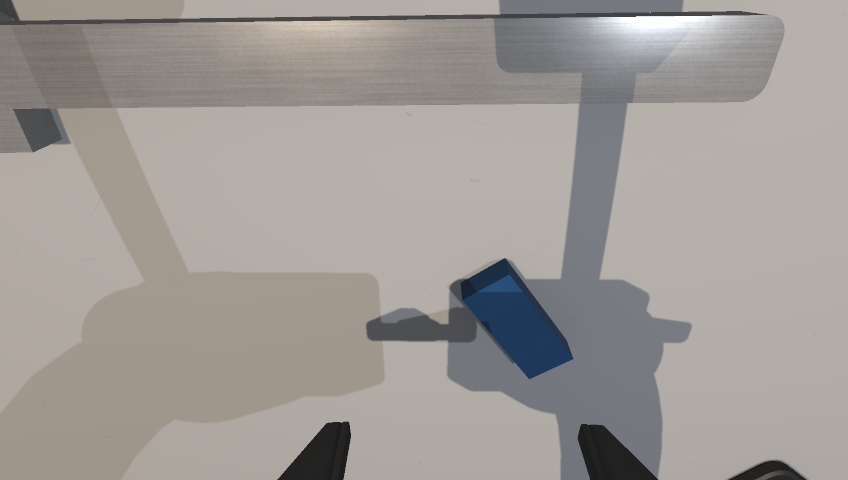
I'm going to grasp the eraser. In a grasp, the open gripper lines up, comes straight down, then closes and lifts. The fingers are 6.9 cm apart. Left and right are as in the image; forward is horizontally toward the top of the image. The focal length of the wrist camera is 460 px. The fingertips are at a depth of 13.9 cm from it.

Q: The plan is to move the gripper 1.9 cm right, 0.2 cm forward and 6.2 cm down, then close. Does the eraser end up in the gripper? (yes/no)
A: yes
